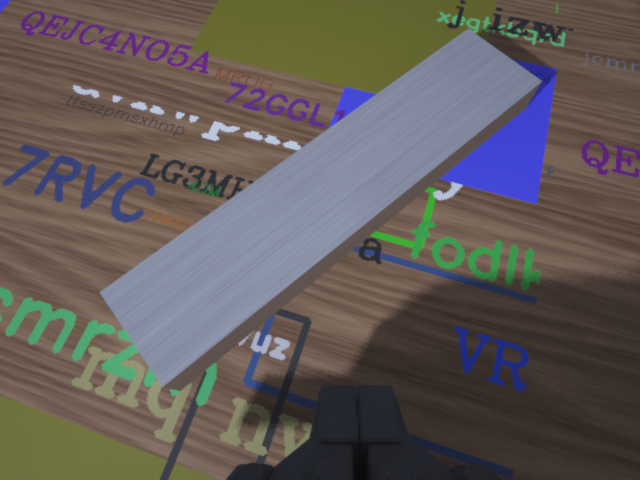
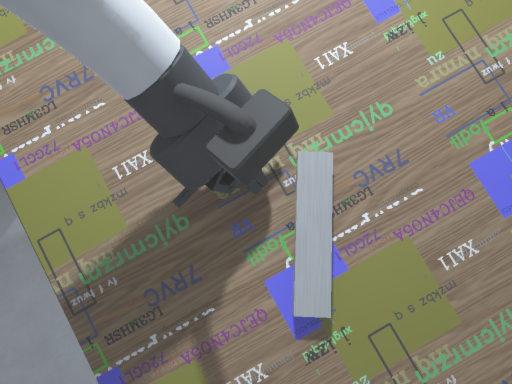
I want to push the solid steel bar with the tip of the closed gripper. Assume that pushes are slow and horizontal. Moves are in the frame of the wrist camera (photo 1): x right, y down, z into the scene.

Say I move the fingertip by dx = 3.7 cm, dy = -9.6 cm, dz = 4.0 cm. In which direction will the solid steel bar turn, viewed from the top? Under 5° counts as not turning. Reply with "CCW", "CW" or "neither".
CCW
